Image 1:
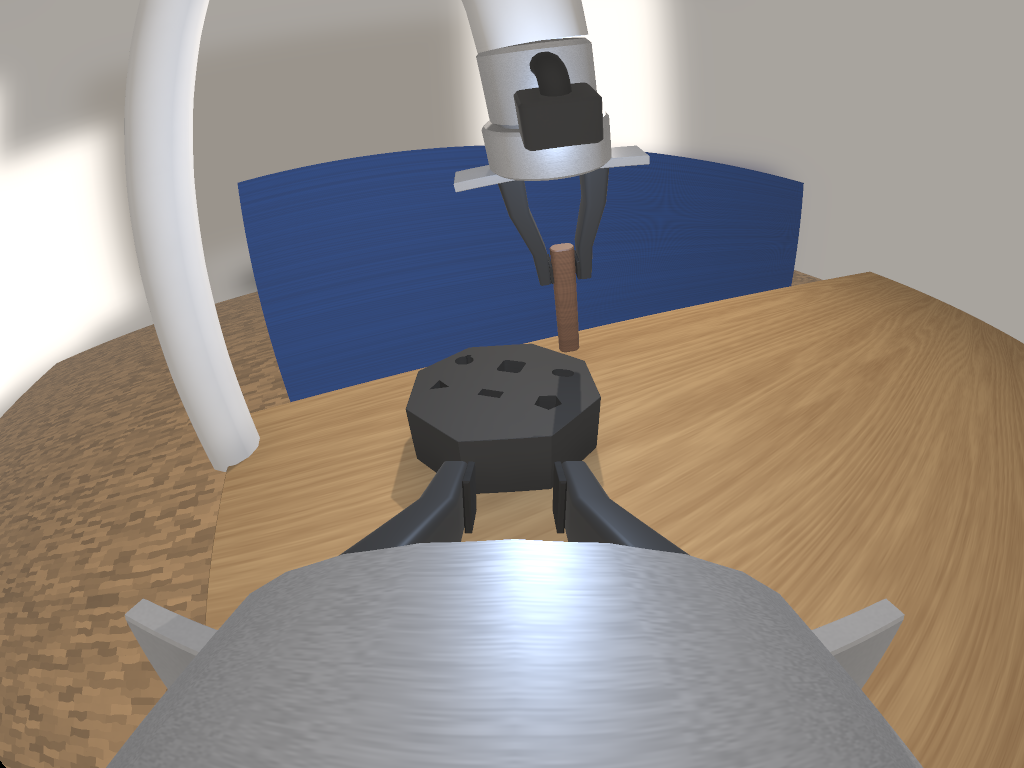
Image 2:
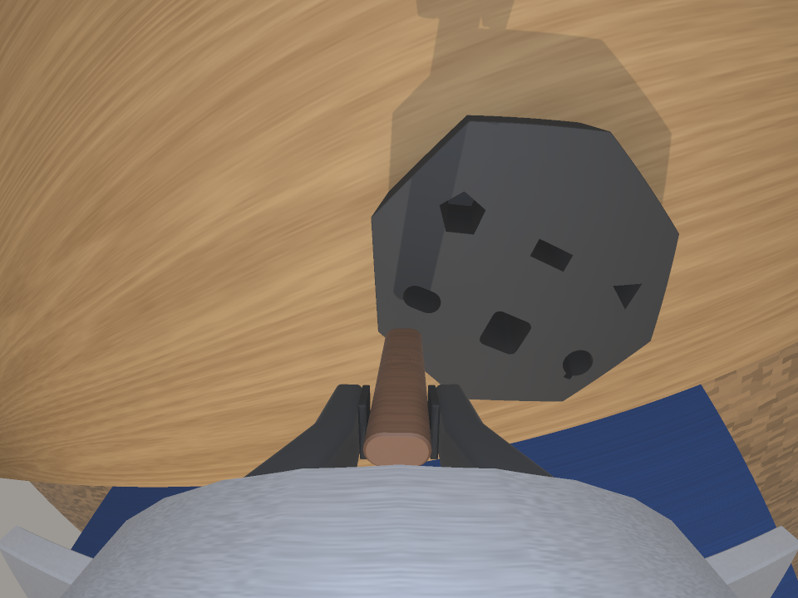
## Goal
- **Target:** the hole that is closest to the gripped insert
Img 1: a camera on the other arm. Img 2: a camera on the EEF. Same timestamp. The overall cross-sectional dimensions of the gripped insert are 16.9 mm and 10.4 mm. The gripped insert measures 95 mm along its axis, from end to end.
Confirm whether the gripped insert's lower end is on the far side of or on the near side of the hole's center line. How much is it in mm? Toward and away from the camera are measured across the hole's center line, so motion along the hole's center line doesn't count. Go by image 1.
far side, 13 mm

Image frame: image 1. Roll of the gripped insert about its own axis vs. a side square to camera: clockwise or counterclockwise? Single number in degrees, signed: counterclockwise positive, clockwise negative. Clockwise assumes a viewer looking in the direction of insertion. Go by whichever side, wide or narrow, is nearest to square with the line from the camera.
+7

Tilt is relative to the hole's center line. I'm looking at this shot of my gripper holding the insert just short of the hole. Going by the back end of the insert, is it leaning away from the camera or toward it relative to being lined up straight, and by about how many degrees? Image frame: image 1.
Toward the camera, 18°

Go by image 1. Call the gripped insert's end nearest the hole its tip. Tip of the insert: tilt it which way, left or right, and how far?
4° to the left

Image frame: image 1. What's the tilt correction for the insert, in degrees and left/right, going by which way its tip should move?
4° left

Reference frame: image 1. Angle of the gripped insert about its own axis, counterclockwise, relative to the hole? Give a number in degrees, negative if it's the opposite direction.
+22
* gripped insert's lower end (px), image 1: (569, 348)
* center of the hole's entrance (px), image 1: (562, 372)
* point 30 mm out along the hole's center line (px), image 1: (563, 339)
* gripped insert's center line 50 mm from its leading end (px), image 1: (565, 299)
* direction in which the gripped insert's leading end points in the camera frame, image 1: [0.14, 0.68, 0.72]
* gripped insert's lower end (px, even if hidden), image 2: (403, 338)
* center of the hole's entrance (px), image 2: (421, 299)
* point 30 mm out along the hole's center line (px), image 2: (415, 334)
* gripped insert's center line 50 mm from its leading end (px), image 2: (401, 381)
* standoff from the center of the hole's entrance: 16 mm
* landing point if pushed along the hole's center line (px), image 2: (407, 320)
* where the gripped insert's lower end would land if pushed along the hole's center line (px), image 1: (568, 365)
